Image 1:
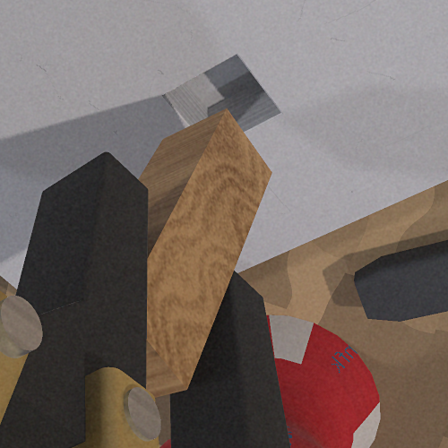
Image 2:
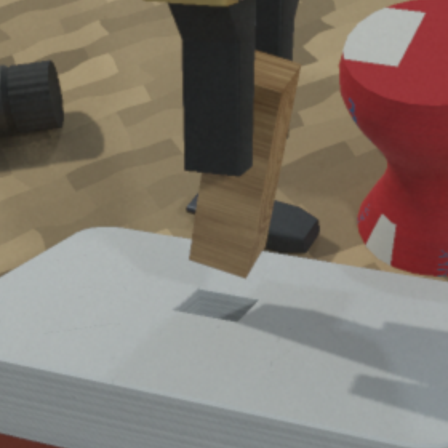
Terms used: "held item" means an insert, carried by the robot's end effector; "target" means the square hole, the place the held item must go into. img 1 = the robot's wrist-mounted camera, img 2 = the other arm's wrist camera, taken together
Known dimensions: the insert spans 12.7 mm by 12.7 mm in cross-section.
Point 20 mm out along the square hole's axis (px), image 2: (220,215)
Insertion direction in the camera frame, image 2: [-0.05, 0.95, 0.31]
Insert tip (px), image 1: (216,155)
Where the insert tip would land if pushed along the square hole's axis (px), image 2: (225,305)
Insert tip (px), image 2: (227,252)

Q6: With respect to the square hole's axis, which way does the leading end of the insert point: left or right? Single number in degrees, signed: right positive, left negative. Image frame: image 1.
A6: 17

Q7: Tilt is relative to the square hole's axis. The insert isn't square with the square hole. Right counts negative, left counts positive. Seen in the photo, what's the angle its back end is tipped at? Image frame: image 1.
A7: 17°
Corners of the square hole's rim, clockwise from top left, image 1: (163,95), (236,55), (281,113), (210,150)
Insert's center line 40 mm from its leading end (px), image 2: (256,87)
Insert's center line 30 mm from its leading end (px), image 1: (153,281)

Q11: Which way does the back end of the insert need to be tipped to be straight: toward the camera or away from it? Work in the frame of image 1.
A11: The back end needs to be tipped away from the camera.
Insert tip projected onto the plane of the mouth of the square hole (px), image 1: (214,109)
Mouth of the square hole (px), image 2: (217,304)
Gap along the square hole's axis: 11.9 mm

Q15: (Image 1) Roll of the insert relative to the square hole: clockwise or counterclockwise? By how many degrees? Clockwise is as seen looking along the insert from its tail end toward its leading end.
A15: Counterclockwise, 3°

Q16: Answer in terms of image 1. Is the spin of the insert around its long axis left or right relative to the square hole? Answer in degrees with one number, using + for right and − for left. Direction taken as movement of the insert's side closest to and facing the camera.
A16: -3
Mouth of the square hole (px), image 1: (222,104)

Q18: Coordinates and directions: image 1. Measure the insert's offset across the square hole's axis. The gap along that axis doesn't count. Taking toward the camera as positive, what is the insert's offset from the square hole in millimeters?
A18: -0.9 mm

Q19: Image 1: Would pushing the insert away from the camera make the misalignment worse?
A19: Yes
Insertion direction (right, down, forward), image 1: [0.03, -0.62, 0.78]

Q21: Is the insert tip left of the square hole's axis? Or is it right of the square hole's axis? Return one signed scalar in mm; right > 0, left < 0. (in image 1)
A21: -1.5

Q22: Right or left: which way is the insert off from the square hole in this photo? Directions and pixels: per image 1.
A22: It's off to the left.
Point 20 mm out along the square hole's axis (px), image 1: (229,184)
